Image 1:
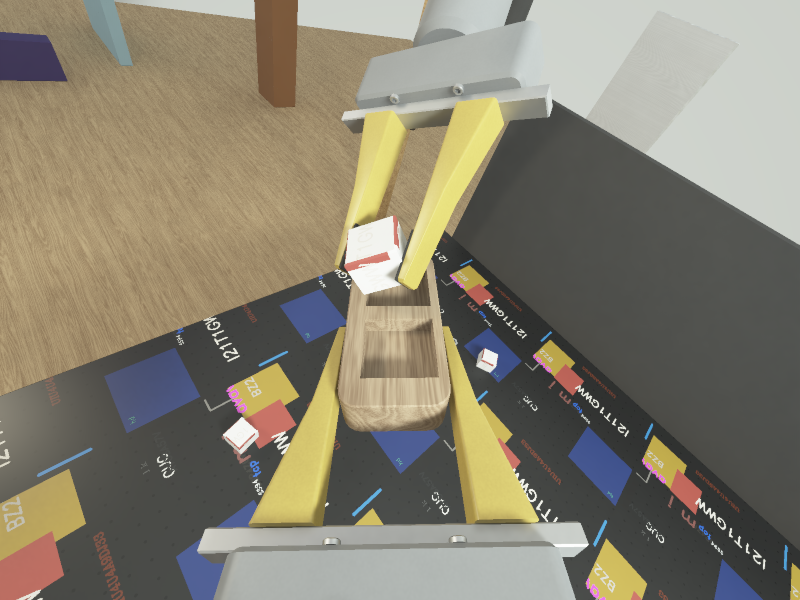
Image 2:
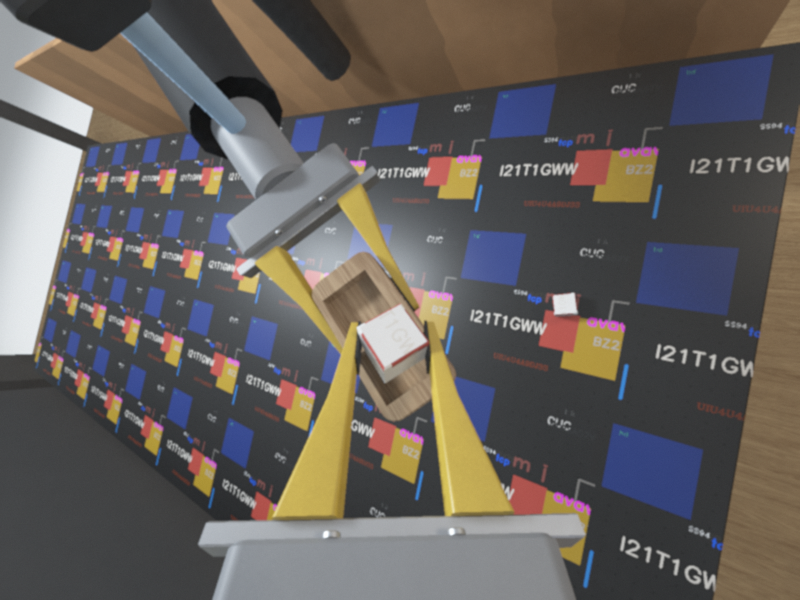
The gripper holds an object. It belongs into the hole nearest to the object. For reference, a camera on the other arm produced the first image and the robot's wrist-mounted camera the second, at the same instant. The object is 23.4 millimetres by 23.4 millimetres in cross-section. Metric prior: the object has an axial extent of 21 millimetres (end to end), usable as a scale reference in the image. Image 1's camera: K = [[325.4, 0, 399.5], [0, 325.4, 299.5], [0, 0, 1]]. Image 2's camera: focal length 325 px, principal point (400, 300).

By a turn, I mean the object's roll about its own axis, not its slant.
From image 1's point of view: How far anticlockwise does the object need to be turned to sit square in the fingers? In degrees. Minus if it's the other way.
-31.6
